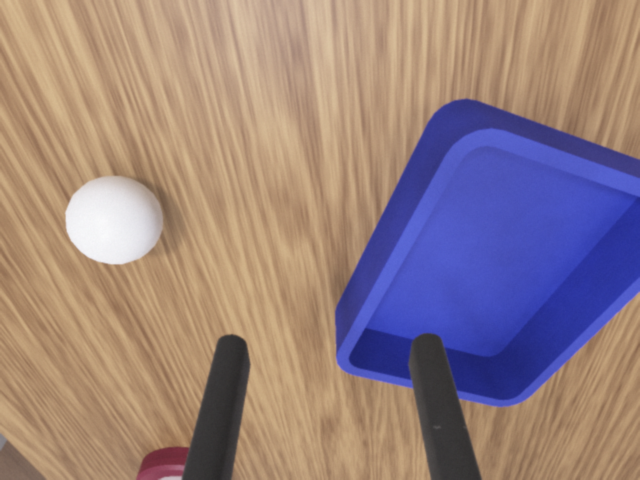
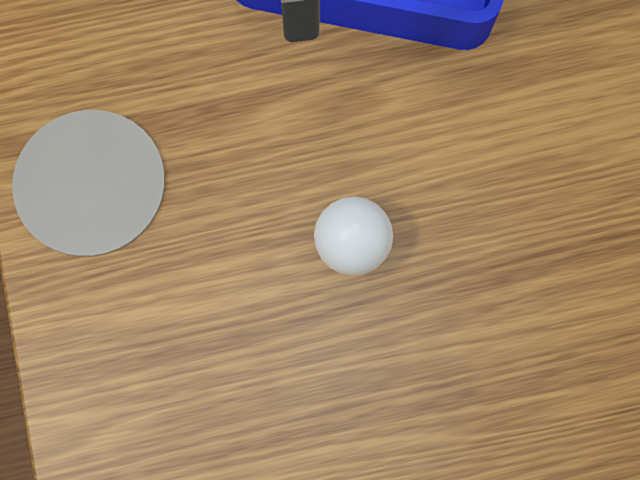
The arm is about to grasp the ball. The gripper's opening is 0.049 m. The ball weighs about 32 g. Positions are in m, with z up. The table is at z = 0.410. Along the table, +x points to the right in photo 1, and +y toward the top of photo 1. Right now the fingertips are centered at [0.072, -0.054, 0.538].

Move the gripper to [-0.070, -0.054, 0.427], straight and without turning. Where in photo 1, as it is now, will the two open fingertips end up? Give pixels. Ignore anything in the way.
[6, 180] and [100, 178]

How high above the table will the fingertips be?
0.017 m

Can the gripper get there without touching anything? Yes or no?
No

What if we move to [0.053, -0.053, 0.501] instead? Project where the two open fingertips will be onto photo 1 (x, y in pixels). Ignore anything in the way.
[214, 272] and [344, 271]

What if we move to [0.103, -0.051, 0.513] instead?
[346, 290] and [487, 289]

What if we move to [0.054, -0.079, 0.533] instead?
[207, 387] and [347, 386]

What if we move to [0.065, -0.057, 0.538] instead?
[227, 358] and [384, 357]
